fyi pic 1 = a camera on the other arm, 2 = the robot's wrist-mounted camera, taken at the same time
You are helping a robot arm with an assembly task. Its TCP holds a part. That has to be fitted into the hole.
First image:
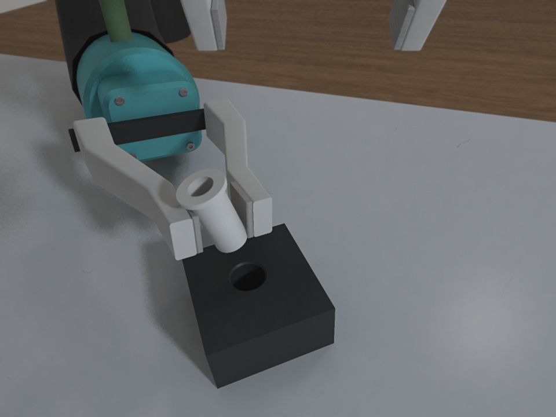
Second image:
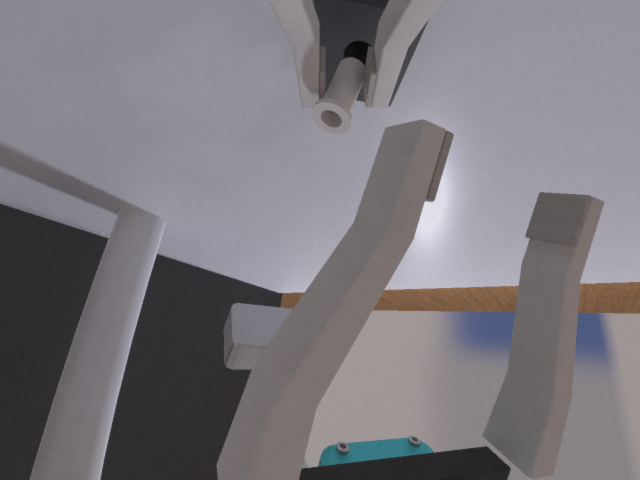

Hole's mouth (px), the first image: (247, 275)
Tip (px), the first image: (231, 238)
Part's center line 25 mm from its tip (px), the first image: (204, 194)
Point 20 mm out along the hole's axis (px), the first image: (241, 240)
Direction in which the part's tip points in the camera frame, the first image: [0.28, 0.67, 0.69]
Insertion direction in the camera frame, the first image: [0.07, 0.77, 0.64]
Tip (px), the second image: (352, 70)
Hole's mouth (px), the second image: (358, 55)
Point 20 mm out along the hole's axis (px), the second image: (355, 86)
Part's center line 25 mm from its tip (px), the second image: (333, 112)
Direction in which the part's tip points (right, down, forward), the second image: [0.35, -0.88, 0.33]
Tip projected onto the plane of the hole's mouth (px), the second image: (355, 43)
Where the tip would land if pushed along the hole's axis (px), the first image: (237, 268)
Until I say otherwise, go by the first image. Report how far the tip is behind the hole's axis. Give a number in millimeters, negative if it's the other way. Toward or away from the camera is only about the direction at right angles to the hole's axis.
5
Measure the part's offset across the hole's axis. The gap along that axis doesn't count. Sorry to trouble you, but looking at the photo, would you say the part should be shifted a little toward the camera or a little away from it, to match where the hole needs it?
toward
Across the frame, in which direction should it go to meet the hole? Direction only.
right
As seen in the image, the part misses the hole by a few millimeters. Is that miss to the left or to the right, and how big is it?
To the left, 3 mm
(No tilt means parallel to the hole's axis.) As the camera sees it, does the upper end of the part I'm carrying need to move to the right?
Yes
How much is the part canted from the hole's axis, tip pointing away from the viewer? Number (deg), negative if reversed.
3.5
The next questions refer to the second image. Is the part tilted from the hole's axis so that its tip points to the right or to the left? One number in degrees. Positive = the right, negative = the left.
13.7
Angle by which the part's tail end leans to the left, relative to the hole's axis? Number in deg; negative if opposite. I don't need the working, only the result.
13.7
